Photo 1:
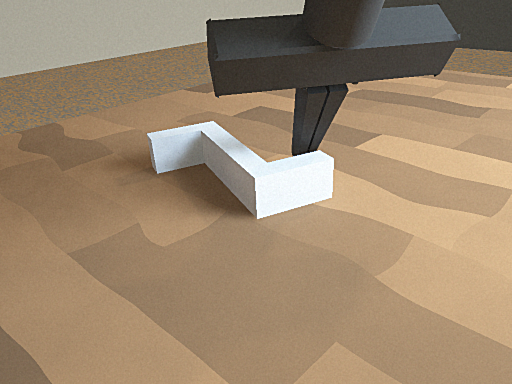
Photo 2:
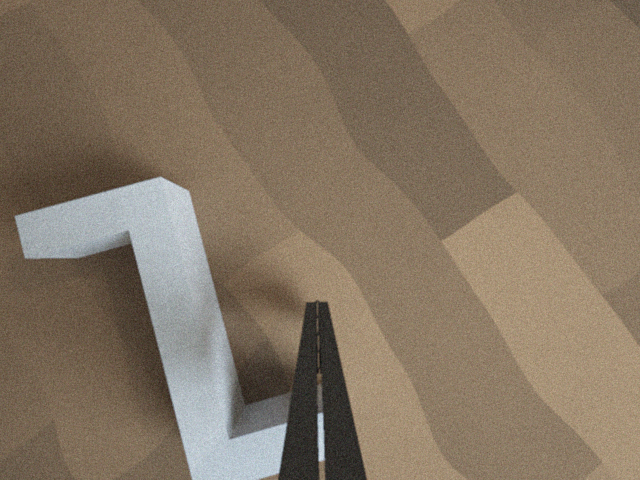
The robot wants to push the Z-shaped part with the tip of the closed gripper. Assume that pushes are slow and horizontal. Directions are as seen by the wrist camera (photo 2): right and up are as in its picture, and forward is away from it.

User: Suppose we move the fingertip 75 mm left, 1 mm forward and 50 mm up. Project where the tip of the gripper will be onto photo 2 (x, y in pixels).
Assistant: (165, 213)

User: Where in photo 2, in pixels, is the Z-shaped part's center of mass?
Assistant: (192, 325)

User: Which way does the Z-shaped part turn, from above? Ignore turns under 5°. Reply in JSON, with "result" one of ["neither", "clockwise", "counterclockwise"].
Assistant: {"result": "counterclockwise"}

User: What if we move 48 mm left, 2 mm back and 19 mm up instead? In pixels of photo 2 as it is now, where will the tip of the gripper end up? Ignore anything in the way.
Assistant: (218, 275)

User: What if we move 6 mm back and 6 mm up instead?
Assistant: (317, 303)
